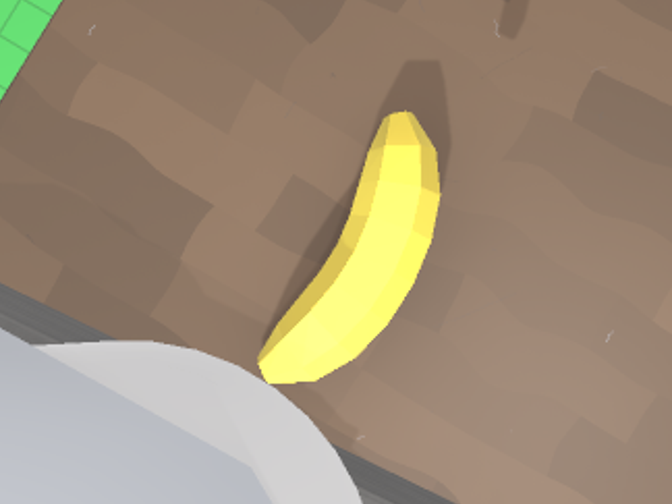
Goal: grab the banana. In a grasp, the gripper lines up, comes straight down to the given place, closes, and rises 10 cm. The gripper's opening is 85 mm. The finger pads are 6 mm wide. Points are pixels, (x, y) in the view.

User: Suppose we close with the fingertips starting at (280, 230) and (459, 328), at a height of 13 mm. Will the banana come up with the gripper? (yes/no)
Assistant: yes
